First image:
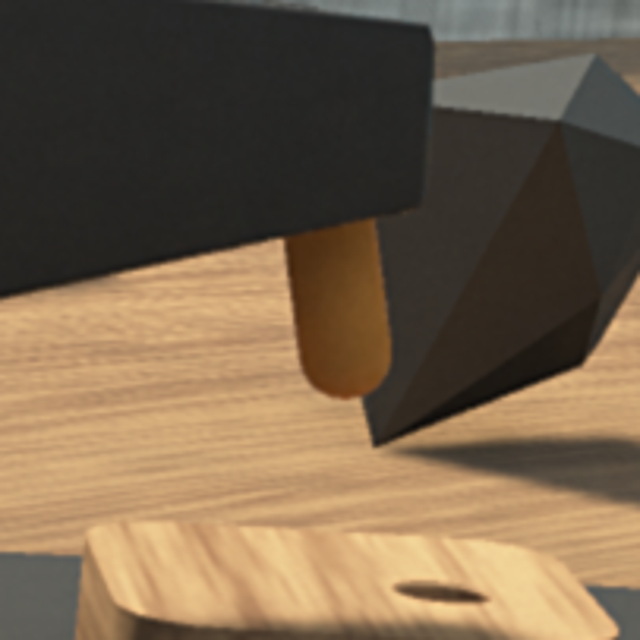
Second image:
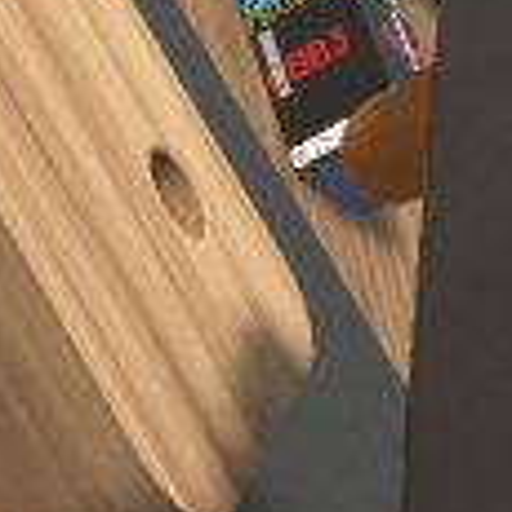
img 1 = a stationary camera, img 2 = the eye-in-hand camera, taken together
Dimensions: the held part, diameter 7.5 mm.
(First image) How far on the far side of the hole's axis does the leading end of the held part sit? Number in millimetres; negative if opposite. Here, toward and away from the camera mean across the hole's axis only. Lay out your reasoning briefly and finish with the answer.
The first image: tip at [350, 398], hole at [444, 592]
The second image: tip at [353, 174], hole at [180, 192]
Let g be the gap along the axis, d the offset away from the first image's camera, and s the offset to the right in the first image
s ≈ -9.1 mm
In the first image it looks 14.6 mm out along the axis: 0.98 g + 0.2 d = 14.6
In the second image it looks 4.9 mm across the axis (down is positive): -1.0 d + 0.06 s = 4.9
Solving: g = 16.0 mm, d = -5.4 mm
Final answer: -5.4

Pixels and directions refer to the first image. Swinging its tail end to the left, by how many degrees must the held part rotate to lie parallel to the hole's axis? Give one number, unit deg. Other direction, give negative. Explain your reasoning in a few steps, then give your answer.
Tip at [350, 398]
10 mm back along its center line: [334, 275]
If it were straight, that would be at [363, 274]
The difference has a component of 28.9 px to the left
At about 12.54 px/mm, that's 28.9 / 12.54 = 2.3 mm
Its tail end leans asin(2.3 / 10) = 13° that way, so its tip points to the right
Final answer: -13

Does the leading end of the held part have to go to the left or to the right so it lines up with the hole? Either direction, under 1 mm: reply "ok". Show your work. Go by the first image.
Tip at [350, 398], hole at [444, 592]
Gap along the axis ≈ 16.1 mm
Pushed straight in, it lands at [330, 595]
Its miss has a component of 112.7 px to the left
Scale that way ≈ 12.39 px/mm
Offset = 112.7 / 12.39 = 9.1 mm
Final answer: Right

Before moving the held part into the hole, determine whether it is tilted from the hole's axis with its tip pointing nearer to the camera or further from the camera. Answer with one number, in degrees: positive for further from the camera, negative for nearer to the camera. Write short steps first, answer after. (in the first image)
If it were straight, the held part would be seen about 80° from end-on
It's seen about 82° from end-on
Its tail end leans 82 - 80 = 2° further from the camera, so its tip points nearer to the camera
Final answer: -2
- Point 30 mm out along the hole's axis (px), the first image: [482, 228]
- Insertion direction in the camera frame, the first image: [-0.11, 0.99, 0.05]
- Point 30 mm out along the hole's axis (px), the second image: [506, 7]
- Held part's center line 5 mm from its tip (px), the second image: [406, 142]
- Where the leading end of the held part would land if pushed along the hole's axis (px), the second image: [169, 276]
